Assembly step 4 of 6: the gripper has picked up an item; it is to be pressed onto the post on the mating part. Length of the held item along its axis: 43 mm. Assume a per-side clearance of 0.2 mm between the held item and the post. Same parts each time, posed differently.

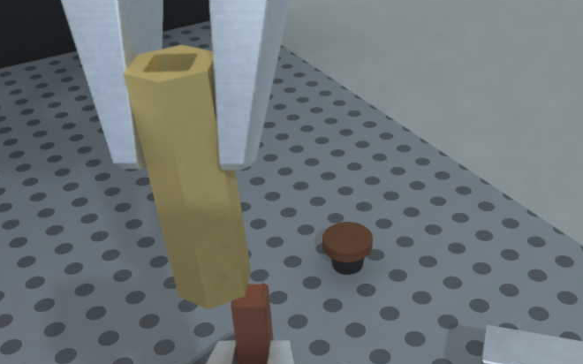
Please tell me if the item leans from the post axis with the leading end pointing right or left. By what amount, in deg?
Right, 2.0°

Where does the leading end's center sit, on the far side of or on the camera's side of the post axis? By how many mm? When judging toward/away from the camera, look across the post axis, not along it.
Far side, 2 mm

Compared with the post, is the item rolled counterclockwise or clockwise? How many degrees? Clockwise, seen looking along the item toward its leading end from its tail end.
Clockwise, 2.0°
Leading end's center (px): (215, 284)
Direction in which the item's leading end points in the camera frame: [0.04, 0.81, 0.59]

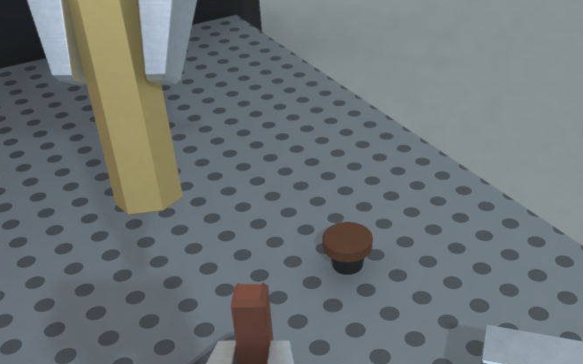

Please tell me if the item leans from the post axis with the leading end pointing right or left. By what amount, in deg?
Right, 1.0°

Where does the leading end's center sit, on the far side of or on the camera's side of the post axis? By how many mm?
Far side, 30 mm

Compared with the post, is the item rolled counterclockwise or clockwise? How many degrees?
Clockwise, 22.1°
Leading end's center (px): (149, 201)
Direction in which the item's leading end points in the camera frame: [0.07, 0.89, 0.45]
